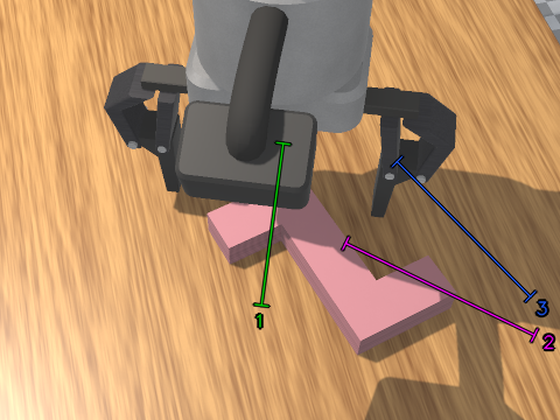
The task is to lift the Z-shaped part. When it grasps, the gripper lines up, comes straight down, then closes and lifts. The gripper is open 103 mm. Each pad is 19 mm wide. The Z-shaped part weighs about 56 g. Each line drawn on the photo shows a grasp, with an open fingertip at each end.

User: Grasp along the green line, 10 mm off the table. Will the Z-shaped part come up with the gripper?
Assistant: Yes.
